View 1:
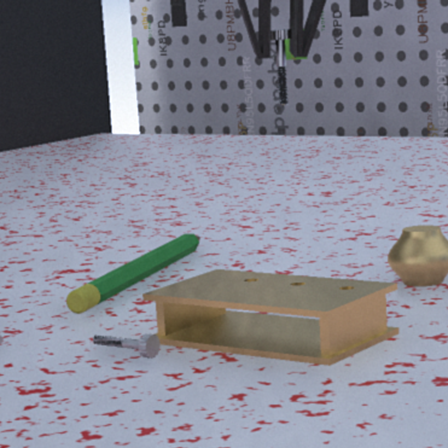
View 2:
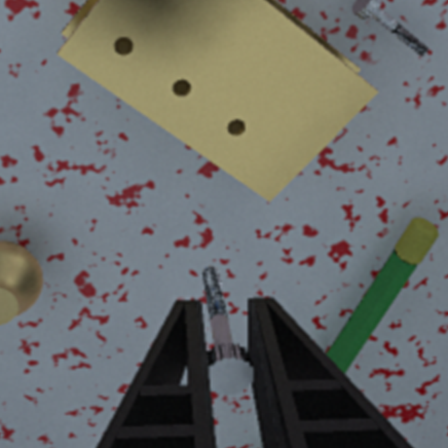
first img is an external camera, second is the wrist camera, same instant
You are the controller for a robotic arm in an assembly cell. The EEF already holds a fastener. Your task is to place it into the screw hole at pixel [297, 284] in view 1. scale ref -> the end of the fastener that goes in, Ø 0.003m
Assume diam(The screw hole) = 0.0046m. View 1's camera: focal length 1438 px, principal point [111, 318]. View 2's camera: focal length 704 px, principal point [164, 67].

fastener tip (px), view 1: [283, 104]
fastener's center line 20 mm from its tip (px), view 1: [280, 37]
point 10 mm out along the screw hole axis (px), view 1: [296, 251]
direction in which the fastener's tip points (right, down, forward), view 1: [0.08, 0.97, 0.22]
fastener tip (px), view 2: [210, 272]
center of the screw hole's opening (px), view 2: [181, 88]
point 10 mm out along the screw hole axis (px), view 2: [185, 106]
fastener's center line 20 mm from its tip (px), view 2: [227, 363]
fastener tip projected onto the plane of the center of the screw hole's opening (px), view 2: [183, 125]
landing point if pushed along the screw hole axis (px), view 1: [293, 277]

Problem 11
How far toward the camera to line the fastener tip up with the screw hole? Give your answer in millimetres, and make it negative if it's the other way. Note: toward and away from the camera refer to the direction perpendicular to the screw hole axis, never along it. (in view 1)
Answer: 9.9

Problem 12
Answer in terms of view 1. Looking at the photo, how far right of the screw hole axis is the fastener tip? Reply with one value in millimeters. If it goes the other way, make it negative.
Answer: -1.4
